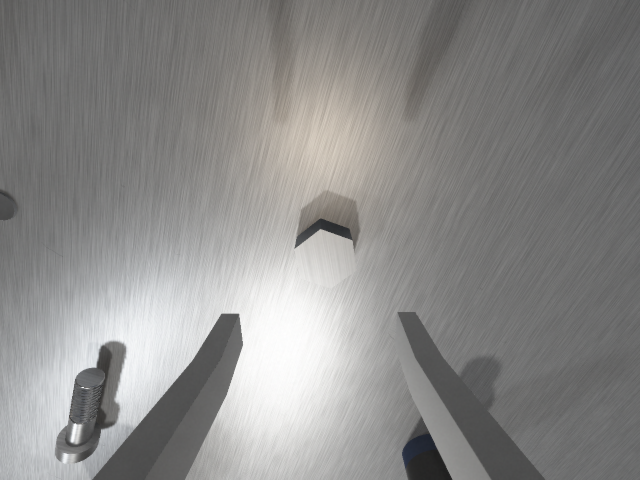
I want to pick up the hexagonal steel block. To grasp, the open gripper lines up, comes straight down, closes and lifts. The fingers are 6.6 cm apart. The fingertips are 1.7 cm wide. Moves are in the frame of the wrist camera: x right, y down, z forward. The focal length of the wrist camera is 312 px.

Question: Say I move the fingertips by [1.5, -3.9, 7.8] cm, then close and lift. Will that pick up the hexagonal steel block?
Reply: Yes.

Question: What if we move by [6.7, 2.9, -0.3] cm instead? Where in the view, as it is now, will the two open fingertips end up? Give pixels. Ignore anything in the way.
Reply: [399, 400] and [557, 399]

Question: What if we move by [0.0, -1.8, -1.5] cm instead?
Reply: [231, 294] and [405, 292]
